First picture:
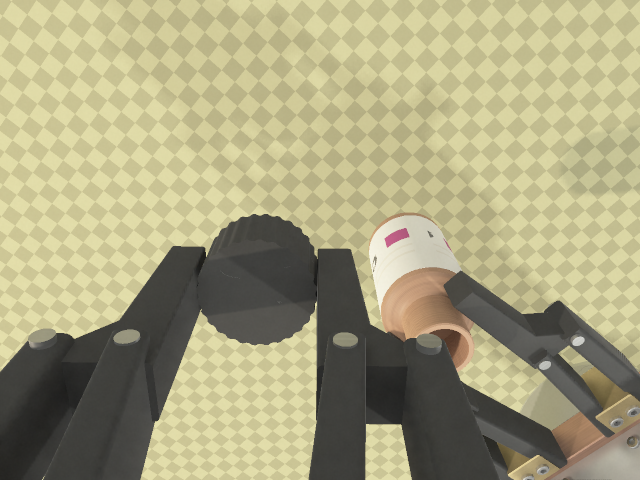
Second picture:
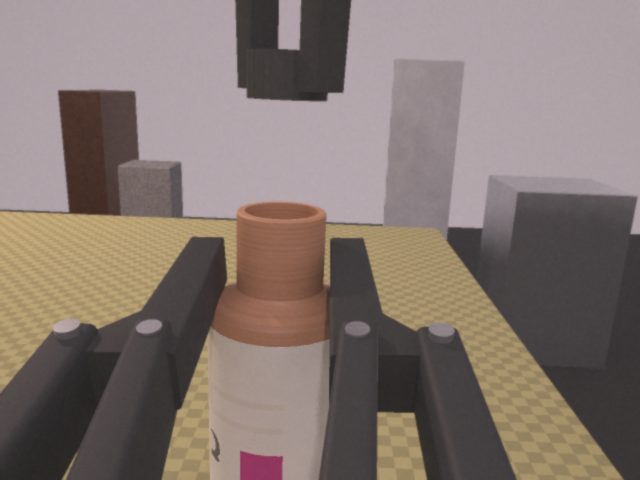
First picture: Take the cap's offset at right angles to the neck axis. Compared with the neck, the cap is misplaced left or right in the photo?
Left
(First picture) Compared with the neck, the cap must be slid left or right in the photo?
Right
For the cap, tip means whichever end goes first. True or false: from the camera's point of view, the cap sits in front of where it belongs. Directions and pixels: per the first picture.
True
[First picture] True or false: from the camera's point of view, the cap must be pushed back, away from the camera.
True
